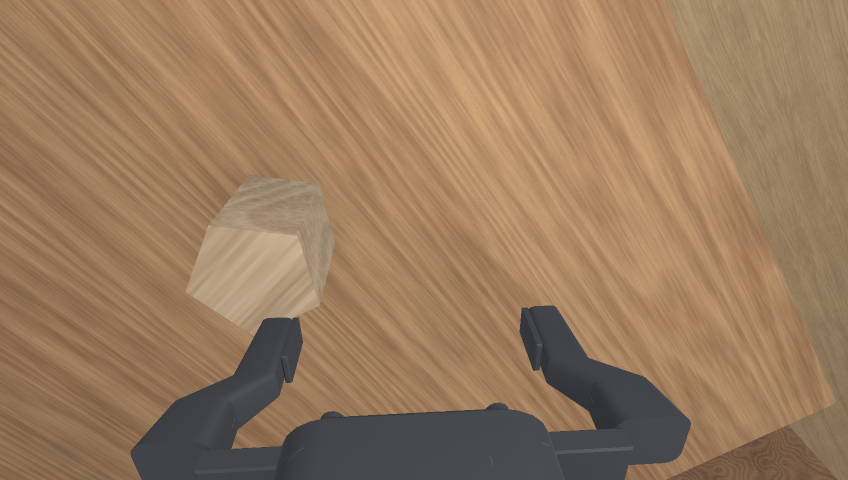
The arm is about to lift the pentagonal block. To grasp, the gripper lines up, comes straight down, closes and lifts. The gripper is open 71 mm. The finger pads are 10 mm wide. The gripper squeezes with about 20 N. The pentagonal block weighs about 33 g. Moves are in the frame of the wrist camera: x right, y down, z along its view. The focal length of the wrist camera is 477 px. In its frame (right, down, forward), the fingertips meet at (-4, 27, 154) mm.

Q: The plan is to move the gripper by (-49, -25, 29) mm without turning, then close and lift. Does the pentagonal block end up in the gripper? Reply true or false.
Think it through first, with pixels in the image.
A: Open fingertips: (192, 248) and (378, 241)
Their height above the table: 14 mm
Way in: clear.
The fingers overlap it by 31 mm from their tips.
Width at the pads: 41 mm
Once gripped, the pads press on it about 5° from head-on.
Weight: about 33 g
Center of mass: (270, 247), 4 mm horizontally from the middle of where it's gripped
The pads can hold that.
Answer: true

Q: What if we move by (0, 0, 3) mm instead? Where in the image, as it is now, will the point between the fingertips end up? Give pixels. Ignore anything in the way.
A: (411, 322)

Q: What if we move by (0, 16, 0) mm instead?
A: (411, 373)

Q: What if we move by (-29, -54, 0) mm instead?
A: (323, 159)
